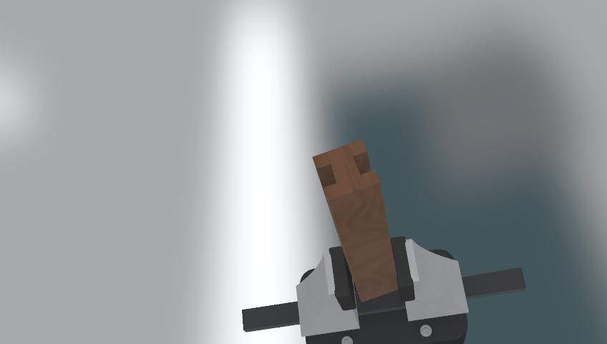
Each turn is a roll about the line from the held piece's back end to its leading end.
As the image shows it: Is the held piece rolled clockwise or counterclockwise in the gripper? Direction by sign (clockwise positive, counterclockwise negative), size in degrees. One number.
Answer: -11.5

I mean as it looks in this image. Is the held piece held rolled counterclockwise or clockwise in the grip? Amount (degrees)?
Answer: 11.5 degrees counterclockwise

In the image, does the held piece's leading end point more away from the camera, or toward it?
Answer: Toward
